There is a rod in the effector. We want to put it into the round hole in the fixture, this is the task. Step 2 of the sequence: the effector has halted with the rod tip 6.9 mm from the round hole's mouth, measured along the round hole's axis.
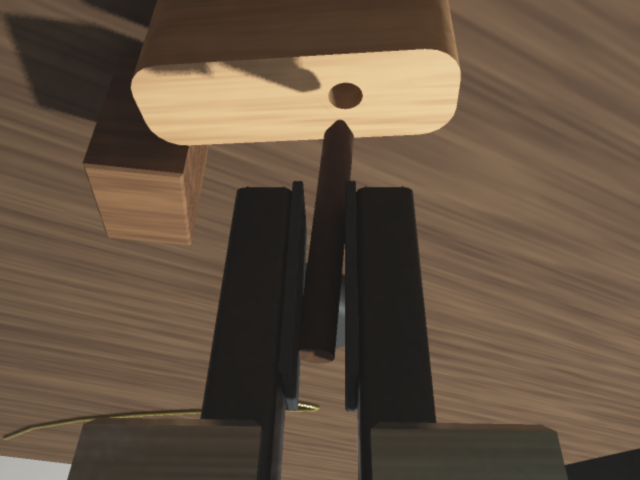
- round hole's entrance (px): [345, 96]
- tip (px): [340, 123]
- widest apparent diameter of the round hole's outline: 35 px
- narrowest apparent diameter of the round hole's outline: 26 px
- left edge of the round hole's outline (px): [328, 96]
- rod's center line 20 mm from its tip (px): [329, 220]
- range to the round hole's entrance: 10.1 cm
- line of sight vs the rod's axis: 45°
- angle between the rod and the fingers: 6°
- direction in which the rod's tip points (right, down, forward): [0.10, -0.83, 0.54]
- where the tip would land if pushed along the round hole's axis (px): [340, 95]
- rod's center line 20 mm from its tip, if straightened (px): [339, 220]
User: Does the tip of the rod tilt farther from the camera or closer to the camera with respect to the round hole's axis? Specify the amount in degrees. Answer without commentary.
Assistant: 1° closer
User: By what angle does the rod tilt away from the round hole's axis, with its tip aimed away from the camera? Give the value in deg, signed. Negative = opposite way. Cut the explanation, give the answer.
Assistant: -1
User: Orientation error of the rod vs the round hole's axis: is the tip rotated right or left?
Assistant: right
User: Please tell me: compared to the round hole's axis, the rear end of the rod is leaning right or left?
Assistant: left
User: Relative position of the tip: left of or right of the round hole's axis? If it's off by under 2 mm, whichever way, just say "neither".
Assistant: neither
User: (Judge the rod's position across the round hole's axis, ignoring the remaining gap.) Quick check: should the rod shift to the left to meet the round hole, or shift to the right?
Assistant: It should shift to the right.
